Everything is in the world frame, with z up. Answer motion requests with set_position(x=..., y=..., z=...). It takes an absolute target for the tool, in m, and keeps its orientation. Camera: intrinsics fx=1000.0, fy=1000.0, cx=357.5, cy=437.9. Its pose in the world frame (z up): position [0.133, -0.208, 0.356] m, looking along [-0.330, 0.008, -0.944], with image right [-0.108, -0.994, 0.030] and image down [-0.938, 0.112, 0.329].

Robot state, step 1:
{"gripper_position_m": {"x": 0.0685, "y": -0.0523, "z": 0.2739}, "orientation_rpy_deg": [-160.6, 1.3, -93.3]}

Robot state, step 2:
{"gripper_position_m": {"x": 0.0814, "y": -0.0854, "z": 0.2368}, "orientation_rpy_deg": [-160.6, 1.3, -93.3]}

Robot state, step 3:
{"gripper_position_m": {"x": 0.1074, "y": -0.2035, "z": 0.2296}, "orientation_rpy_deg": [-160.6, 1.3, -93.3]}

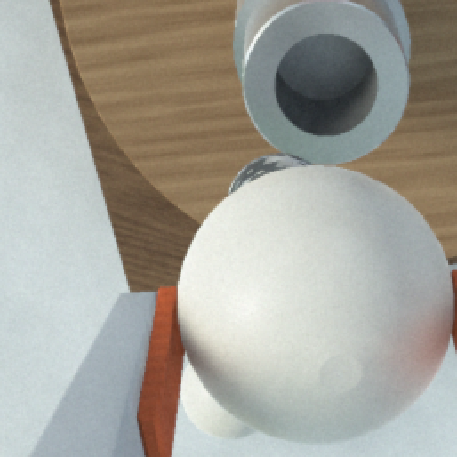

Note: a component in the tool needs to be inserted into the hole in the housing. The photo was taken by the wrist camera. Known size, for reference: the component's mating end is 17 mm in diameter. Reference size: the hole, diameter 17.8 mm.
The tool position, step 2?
{"x": 0.0814, "y": -0.0854, "z": 0.2368}
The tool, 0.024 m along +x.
set_position(x=0.1314, y=-0.2035, z=0.2296)
